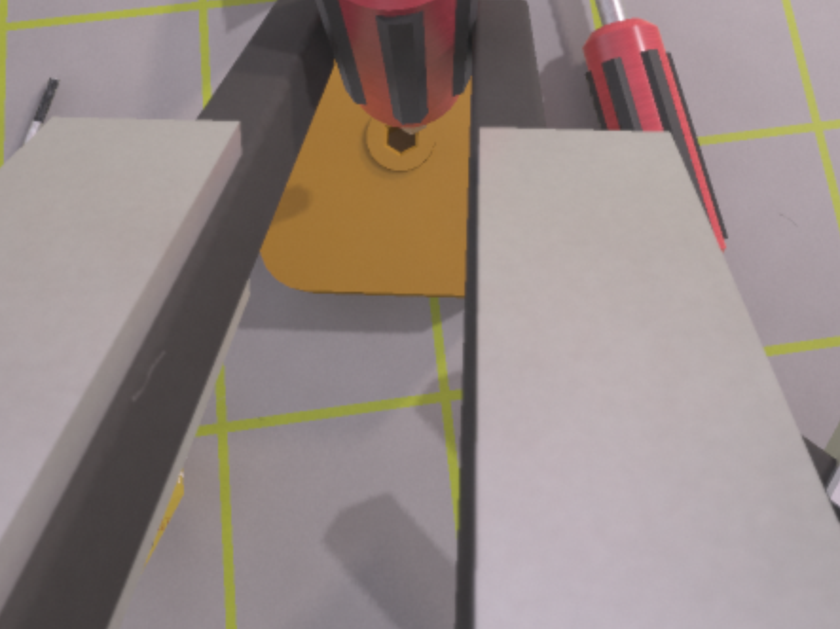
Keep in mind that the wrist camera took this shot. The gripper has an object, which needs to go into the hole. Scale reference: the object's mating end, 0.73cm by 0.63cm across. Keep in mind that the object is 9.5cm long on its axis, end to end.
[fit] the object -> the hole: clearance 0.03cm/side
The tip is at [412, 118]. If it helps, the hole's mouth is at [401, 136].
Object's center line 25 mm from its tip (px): [408, 85]
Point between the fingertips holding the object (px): [403, 32]
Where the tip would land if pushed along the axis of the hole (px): [414, 146]
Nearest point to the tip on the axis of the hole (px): [397, 107]
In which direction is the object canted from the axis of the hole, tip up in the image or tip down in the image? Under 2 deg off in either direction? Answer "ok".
Down
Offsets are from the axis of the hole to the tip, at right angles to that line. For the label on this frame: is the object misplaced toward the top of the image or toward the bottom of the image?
Bottom
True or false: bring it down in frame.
False
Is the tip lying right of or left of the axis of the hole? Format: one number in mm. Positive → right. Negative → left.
3.3
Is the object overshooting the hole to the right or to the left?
right
